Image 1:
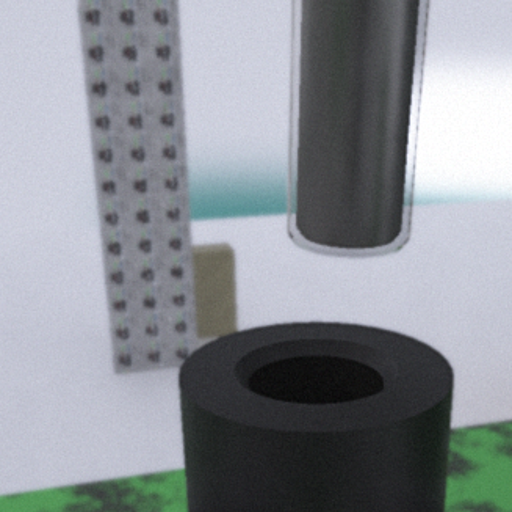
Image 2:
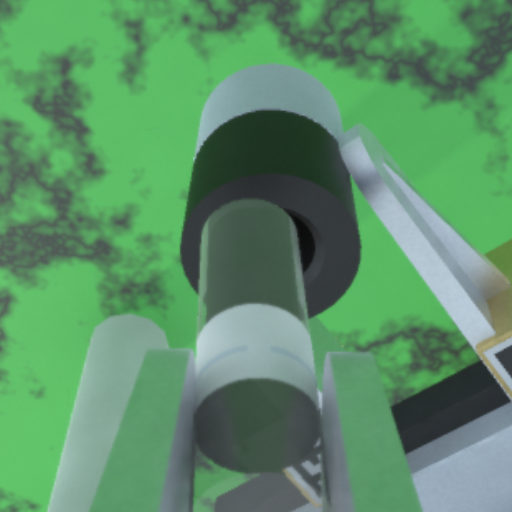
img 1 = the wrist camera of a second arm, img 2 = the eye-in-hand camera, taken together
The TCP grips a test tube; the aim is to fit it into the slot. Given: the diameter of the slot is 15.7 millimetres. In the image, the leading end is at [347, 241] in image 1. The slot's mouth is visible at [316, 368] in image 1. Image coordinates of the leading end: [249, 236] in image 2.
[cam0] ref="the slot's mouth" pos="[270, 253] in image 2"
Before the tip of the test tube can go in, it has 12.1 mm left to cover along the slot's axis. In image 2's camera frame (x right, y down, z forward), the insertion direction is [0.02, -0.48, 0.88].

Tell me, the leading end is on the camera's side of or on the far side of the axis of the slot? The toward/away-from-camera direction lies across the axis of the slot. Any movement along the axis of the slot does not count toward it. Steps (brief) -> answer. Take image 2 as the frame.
Image 2: leading end at [249, 236], slot at [270, 253]
Image 1: leading end at [347, 241], slot at [316, 368]
Let g be the gap along the axis, d the offset away from image 2's camera, and s the offset to the right in image 2
s ≈ -3.5 mm
In image 2 it looks -2.6 mm out along the axis: 0.55 g + 0.84 d + 0.02 s = -2.6
In image 1 it looks 15.4 mm out along the axis: 0.92 g - 0.31 d - 0.24 s = 15.4
Solving: g = 12.1 mm, d = -11.0 mm
Answer: camera's side
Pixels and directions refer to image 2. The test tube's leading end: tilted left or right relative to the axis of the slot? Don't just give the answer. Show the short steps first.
Leading end at [249, 236]
50 mm back along its center line: [259, 485]
If it were straight, that would be at [238, 485]
The difference has a component of 20.5 px right
At about 9.3 px/mm, that's 20.5 / 9.3 = 2.2 mm
Its rear end leans asin(2.2 / 50) = 3° that way, so its leading end points left
Answer: left
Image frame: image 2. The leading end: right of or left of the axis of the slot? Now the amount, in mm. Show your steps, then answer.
Leading end at [249, 236], slot at [270, 253]
Gap along the axis ≈ 12.1 mm
Pushed straight in, it lands at [250, 198]
Its miss has a component of 20.7 px left
Scale that way ≈ 5.86 px/mm
Offset = 20.7 / 5.86 = 3.5 mm
Answer: left, 3.5 mm
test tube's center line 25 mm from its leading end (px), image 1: [359, 17]
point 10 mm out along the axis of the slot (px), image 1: [316, 285]
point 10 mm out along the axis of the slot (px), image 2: [270, 287]
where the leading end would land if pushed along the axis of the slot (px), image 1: [346, 334]
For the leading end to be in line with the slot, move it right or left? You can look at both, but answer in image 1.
left
